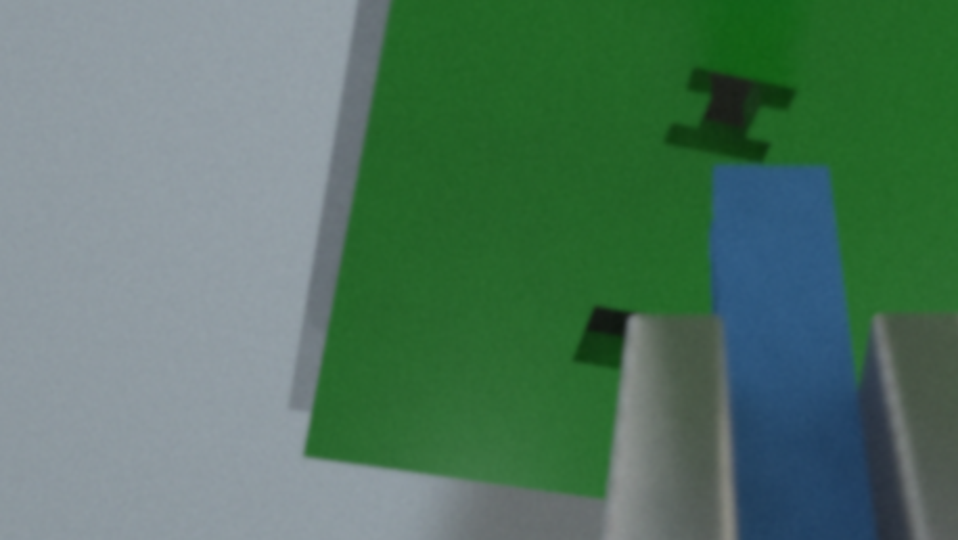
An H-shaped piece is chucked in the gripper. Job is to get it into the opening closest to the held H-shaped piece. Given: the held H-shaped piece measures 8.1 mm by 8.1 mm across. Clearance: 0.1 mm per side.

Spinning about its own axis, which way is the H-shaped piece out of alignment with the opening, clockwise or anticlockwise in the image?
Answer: It's out anticlockwise.
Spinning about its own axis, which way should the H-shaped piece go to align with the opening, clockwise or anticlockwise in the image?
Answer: It should go clockwise.
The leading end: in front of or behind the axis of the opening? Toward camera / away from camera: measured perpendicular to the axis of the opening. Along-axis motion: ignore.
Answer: behind
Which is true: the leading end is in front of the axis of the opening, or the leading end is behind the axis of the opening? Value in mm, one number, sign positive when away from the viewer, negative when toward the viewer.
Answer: +1.1
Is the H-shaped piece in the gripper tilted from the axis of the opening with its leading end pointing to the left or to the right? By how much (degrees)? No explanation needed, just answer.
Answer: right, 1 deg
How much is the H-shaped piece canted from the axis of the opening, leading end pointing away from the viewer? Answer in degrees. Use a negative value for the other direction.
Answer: -1
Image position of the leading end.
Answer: [767, 204]
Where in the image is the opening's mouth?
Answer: [729, 116]
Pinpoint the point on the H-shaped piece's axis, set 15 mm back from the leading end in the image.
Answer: [780, 380]
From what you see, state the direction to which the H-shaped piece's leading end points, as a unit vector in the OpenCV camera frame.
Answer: [0.00, -0.66, 0.75]
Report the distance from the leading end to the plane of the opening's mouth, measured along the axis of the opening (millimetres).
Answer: 8.5 mm
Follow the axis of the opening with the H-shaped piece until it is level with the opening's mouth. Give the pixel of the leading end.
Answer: [759, 124]
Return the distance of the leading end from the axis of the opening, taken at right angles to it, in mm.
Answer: 2.5 mm
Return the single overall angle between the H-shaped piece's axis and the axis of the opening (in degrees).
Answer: 1 deg
